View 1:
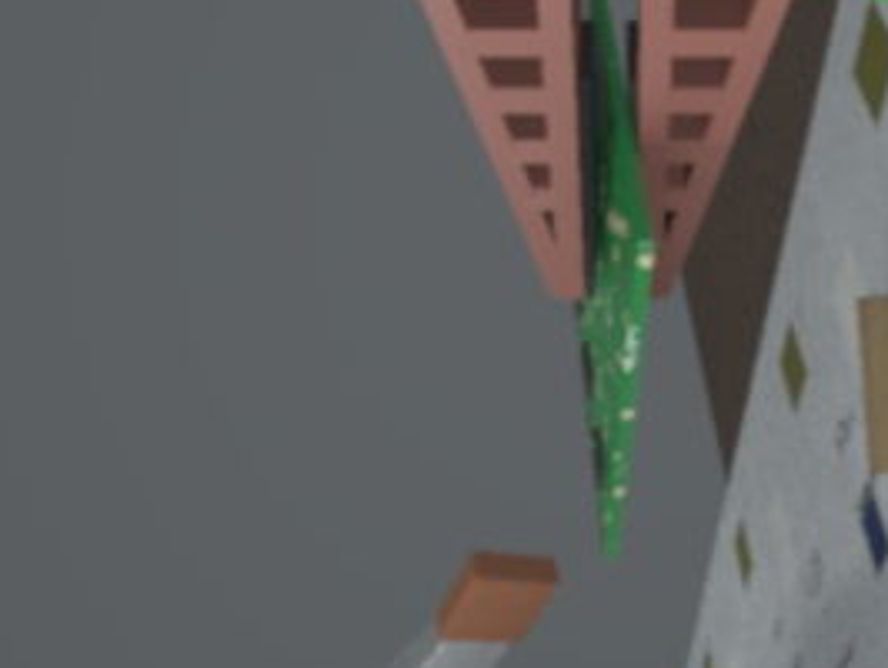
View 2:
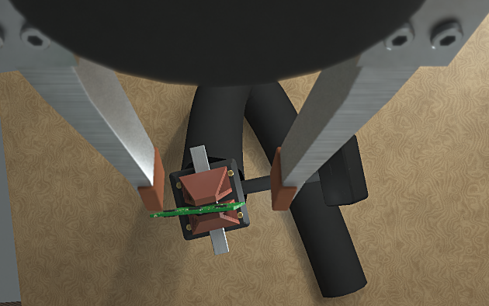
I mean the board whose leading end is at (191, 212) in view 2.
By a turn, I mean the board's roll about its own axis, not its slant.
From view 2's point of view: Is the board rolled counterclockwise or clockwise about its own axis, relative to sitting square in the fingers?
Clockwise

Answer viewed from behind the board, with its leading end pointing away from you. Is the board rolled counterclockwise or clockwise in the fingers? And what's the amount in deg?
7 degrees counterclockwise

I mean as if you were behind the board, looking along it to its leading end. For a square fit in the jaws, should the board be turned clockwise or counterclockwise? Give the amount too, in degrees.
7 degrees clockwise
